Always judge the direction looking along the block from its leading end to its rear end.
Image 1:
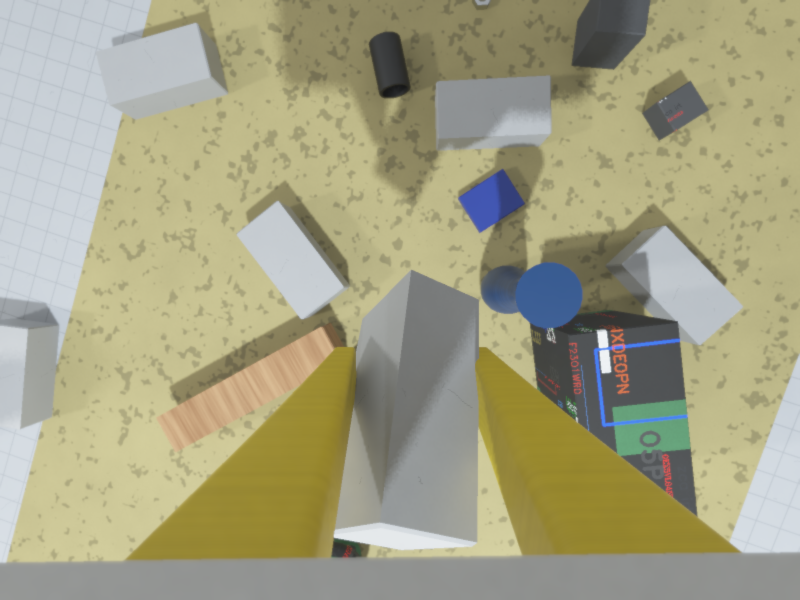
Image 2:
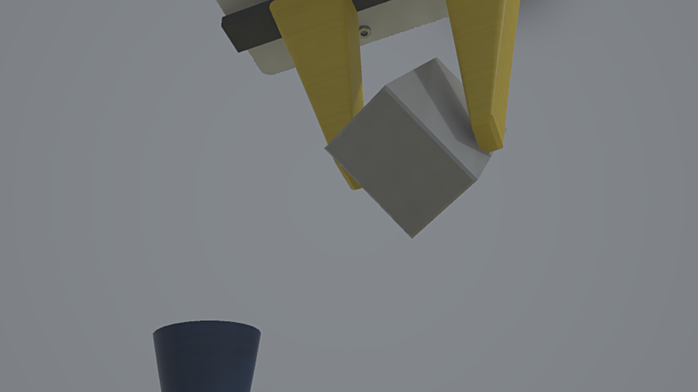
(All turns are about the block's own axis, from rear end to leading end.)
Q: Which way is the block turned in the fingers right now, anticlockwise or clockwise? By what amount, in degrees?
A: 28 degrees anticlockwise
